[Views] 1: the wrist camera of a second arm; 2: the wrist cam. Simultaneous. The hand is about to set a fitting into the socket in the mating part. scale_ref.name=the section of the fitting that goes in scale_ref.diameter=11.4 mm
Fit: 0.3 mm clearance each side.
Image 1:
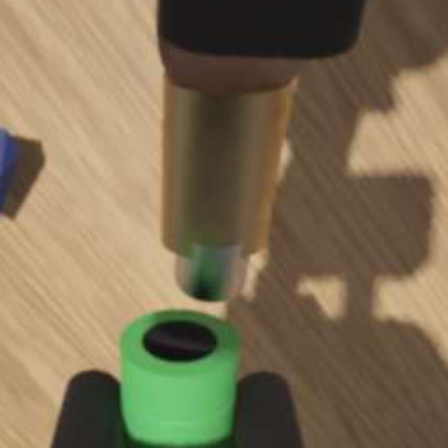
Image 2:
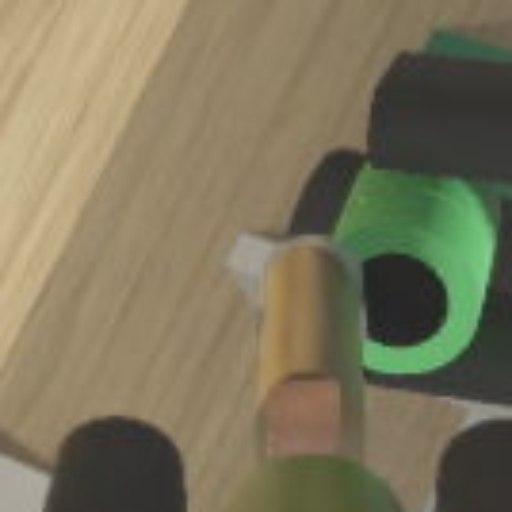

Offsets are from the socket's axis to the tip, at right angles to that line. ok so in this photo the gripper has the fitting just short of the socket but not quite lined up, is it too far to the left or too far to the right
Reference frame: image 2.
too far to the left
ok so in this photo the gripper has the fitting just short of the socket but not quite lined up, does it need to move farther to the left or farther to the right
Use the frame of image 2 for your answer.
farther to the right
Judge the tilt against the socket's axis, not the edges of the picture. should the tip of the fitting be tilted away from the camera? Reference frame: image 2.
no
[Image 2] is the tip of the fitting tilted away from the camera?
yes
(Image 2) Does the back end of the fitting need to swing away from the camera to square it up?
Yes
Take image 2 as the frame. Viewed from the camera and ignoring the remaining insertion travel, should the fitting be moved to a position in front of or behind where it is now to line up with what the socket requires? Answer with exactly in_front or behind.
behind
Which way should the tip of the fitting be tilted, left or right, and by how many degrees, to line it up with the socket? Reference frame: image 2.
Right, 10.6 degrees
